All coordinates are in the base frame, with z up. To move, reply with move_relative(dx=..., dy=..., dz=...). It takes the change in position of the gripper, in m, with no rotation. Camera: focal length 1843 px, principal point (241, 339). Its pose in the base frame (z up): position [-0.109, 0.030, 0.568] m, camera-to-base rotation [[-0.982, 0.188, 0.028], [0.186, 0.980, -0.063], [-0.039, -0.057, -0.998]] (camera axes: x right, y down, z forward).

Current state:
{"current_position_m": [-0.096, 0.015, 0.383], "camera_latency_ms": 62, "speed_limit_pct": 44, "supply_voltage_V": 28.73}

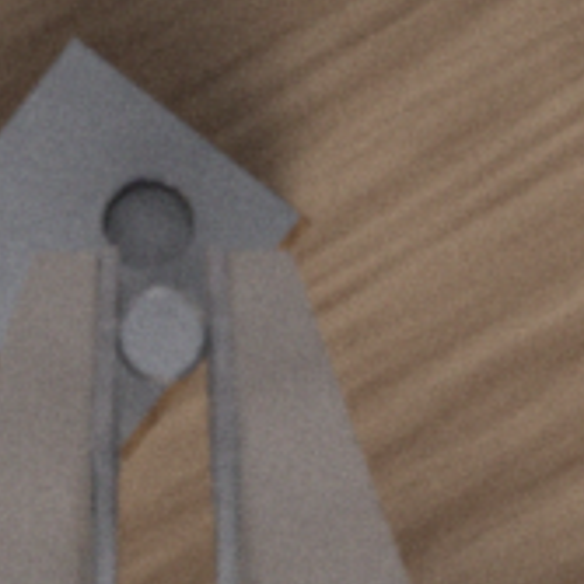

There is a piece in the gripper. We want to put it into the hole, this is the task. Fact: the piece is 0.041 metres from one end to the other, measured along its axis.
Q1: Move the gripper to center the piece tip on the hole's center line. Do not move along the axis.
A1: move_relative(dx=0.000, dy=-0.012, dz=0.001)
